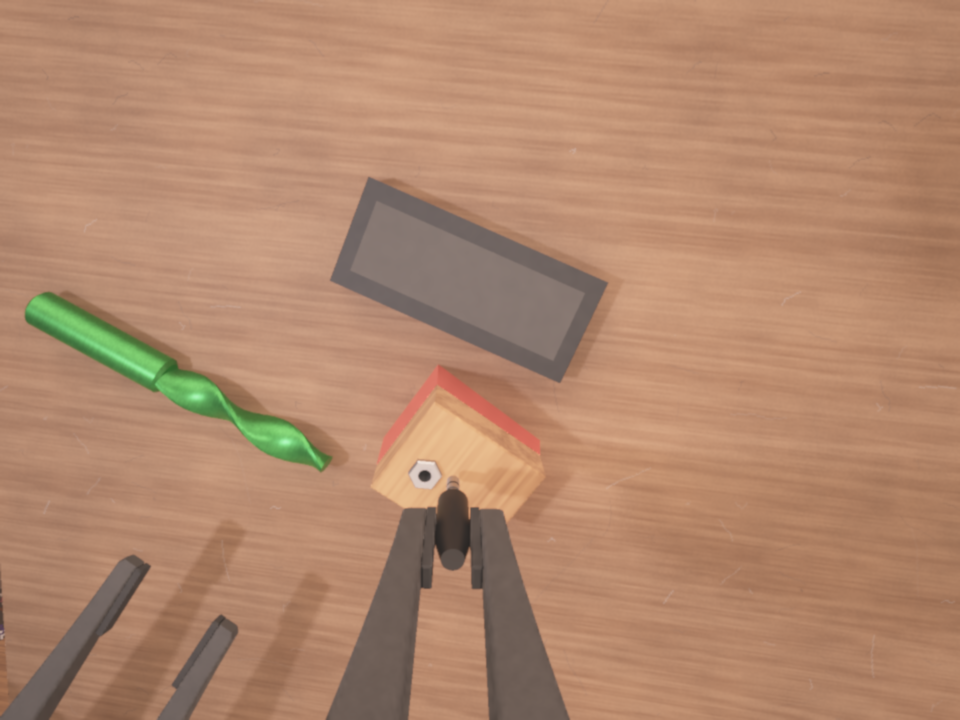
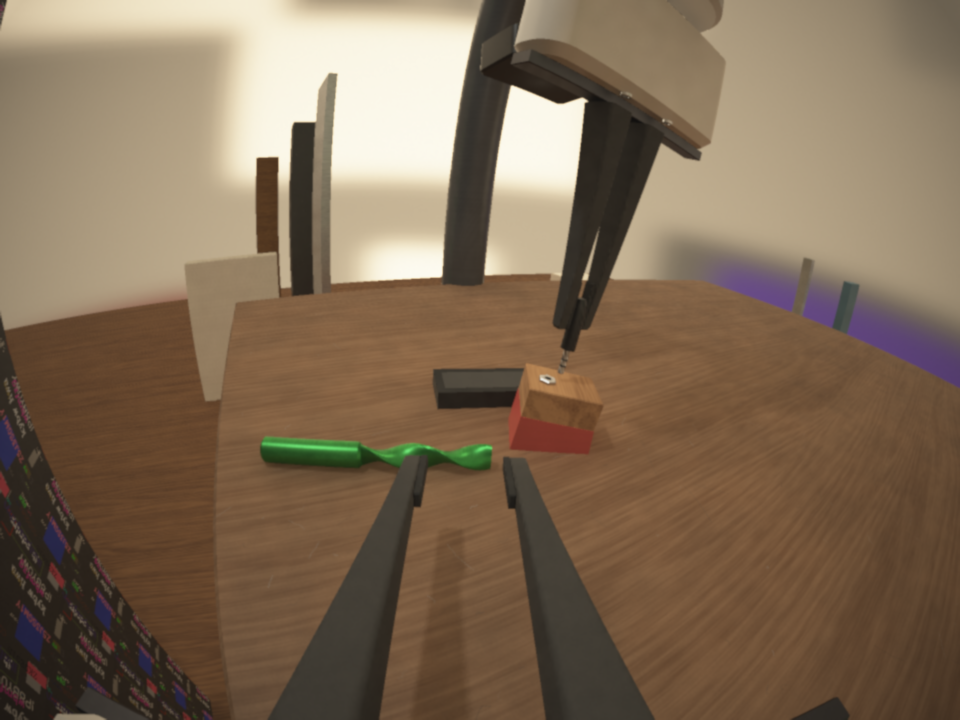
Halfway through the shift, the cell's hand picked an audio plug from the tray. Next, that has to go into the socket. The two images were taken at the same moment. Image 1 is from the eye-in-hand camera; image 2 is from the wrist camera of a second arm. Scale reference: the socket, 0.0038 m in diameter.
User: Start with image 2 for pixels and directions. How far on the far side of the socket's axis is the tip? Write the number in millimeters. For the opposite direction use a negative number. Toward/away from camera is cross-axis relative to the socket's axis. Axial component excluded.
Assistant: 6.0
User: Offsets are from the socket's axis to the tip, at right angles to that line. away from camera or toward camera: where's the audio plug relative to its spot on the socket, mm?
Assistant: away from camera, 6.0 mm
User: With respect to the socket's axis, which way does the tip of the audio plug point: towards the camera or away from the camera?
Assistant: towards
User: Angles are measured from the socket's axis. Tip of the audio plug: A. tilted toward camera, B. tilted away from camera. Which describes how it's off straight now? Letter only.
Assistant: A
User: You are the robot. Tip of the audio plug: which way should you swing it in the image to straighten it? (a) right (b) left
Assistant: b
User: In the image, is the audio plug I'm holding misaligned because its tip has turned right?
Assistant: Yes
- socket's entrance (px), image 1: [424, 476]
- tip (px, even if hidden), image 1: [453, 480]
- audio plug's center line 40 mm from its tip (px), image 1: [452, 557]
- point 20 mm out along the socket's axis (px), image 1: [420, 511]
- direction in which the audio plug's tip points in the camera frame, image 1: [-0.03, -0.23, 0.97]
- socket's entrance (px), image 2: [548, 378]
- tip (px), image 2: [560, 373]
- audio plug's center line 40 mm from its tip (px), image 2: [581, 300]
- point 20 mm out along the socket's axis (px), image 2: [559, 342]
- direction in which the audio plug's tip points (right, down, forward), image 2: [-0.21, 0.92, 0.34]
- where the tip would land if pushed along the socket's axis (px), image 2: [559, 377]
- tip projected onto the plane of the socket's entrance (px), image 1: [453, 476]
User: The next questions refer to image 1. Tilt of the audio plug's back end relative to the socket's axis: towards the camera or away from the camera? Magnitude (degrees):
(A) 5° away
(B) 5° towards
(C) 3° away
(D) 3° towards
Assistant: D
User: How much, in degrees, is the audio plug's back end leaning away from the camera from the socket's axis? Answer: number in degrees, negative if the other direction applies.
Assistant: -3
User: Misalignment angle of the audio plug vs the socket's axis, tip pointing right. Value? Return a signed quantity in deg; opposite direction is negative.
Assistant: 0
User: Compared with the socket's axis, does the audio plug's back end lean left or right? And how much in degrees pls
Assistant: 0°
